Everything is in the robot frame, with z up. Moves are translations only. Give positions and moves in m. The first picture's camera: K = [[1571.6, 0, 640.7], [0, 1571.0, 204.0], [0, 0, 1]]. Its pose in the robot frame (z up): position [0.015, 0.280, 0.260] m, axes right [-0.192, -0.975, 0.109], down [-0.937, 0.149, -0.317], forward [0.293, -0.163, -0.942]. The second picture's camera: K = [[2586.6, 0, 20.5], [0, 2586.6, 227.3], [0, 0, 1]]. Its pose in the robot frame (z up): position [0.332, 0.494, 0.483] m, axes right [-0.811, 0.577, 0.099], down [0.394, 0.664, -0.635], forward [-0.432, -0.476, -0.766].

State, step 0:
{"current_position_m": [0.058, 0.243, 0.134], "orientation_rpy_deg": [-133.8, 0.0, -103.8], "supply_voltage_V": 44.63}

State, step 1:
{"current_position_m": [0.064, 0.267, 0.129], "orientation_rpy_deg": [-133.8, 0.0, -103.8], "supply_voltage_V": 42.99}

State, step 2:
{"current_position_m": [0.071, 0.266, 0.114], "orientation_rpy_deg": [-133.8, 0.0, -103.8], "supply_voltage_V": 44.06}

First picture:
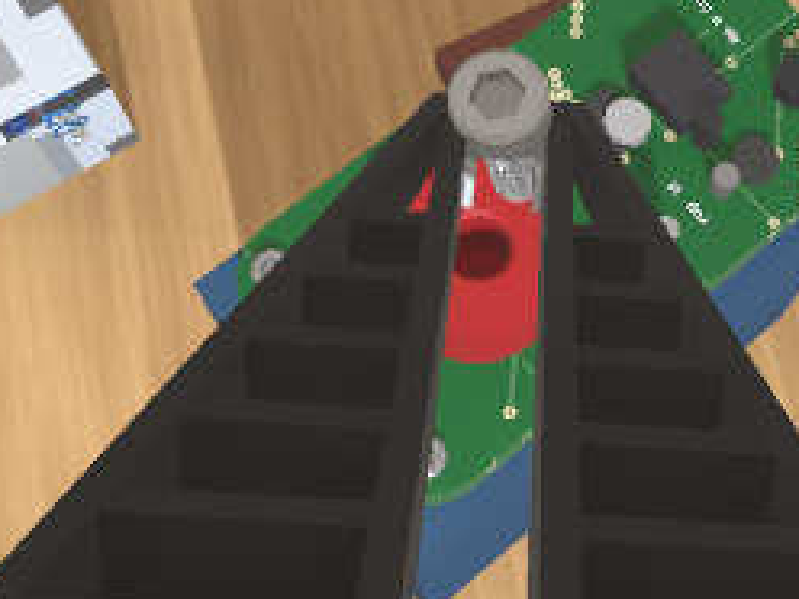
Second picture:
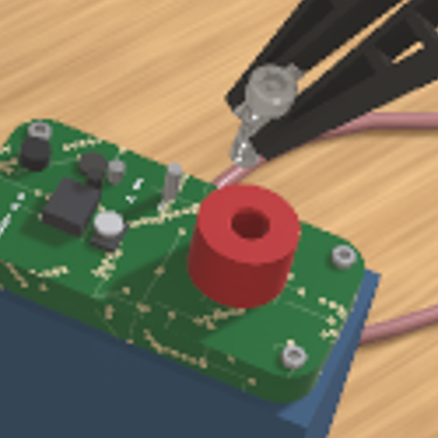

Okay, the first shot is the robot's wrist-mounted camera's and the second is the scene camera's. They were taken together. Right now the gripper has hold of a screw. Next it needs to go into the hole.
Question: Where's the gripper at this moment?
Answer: [0.071, 0.266, 0.114]
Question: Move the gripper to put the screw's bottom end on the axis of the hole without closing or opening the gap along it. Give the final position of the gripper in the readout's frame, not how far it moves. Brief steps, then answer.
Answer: Now at [0.071, 0.266, 0.114]
Move by [-0.002, 0.004, 0.000]
x: 0.071 - 0.002 = 0.069
y: 0.266 + 0.004 = 0.270
z: 0.114 + 0.000 = 0.114
Final answer: [0.069, 0.270, 0.114]
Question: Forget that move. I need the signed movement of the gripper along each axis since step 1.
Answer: [0.007, -0.001, -0.015]
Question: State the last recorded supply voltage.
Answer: 44.06 V
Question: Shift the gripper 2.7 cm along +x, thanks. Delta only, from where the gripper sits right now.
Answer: [0.027, 0.000, 0.000]
